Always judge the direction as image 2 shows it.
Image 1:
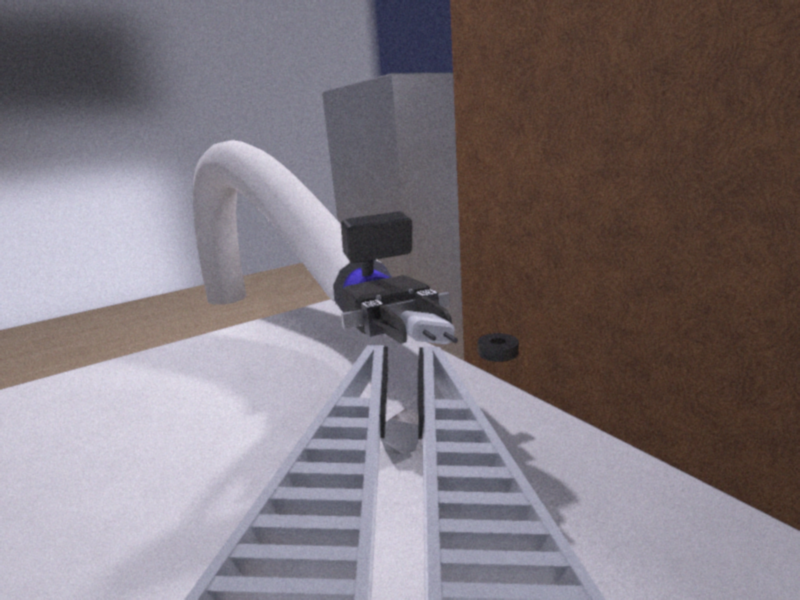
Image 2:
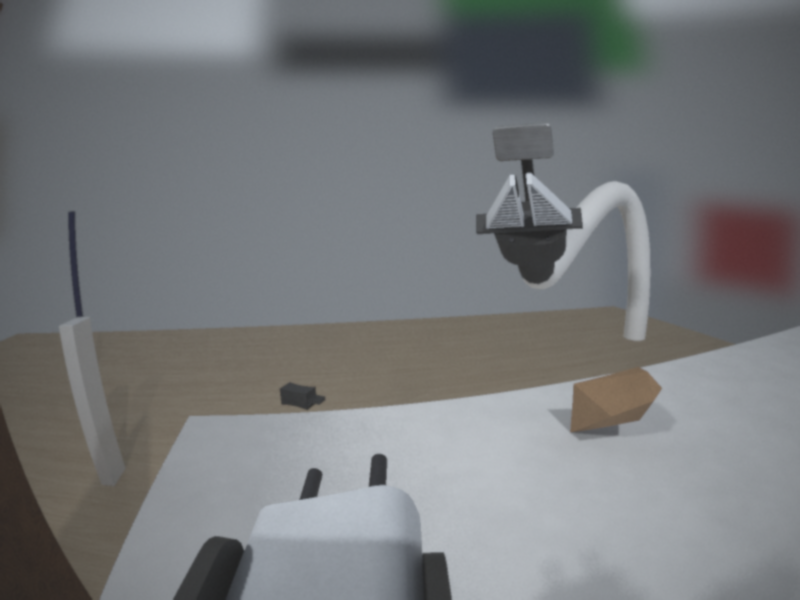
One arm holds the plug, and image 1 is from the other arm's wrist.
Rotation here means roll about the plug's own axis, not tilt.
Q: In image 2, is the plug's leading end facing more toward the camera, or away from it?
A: away
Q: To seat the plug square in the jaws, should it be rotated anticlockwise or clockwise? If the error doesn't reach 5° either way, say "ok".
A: clockwise
